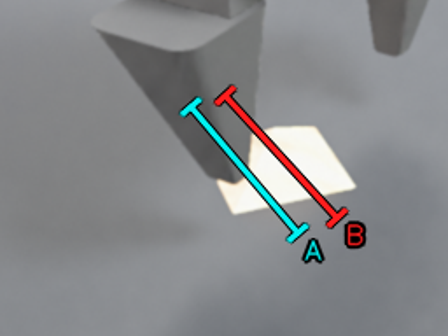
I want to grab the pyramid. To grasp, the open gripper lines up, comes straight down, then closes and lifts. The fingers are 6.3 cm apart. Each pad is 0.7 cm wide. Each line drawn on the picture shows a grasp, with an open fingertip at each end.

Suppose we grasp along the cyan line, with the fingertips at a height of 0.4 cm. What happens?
It slips out as the fingers close.
